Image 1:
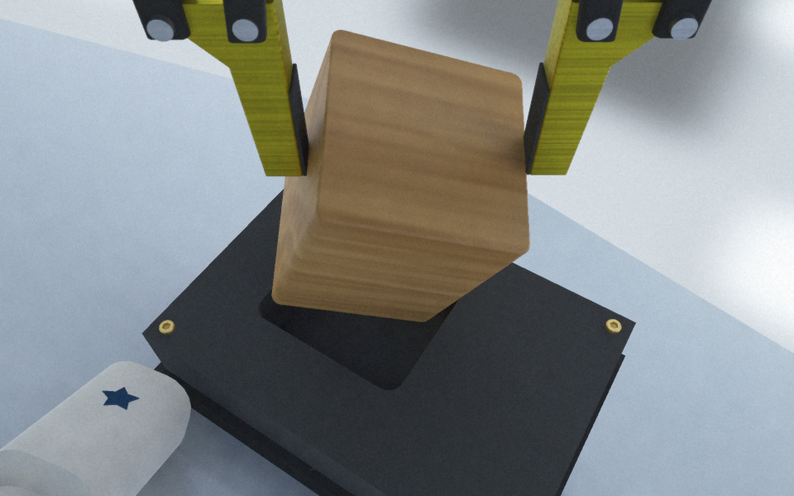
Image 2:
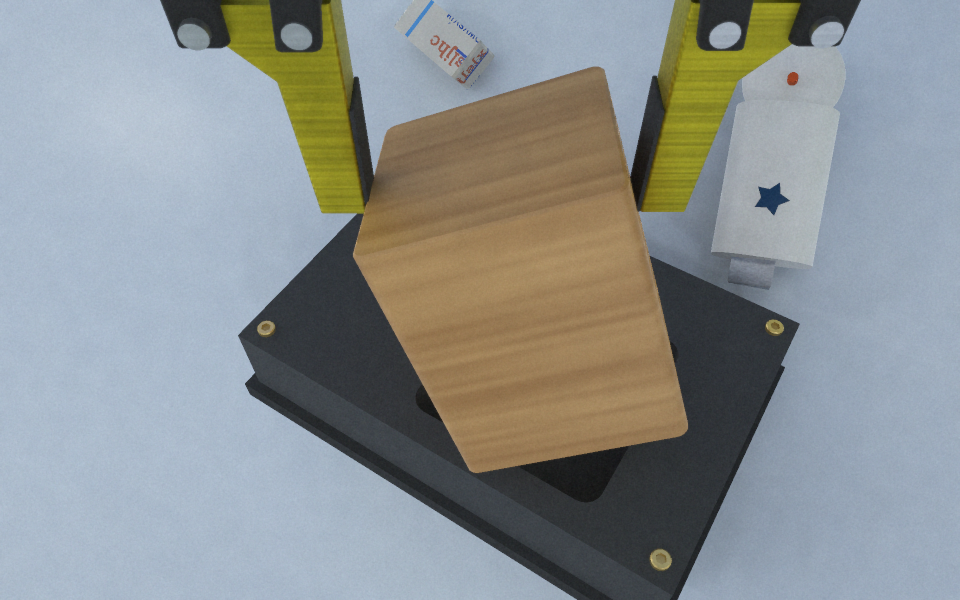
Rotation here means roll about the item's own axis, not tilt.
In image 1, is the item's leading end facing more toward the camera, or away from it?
away
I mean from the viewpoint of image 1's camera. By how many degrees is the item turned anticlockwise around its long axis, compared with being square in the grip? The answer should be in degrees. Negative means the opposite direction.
-2
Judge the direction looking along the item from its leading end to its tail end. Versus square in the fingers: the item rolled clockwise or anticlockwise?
anticlockwise
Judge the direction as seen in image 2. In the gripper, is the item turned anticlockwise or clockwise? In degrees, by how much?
clockwise, 2°
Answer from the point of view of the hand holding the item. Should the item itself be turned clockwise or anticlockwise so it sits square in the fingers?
anticlockwise
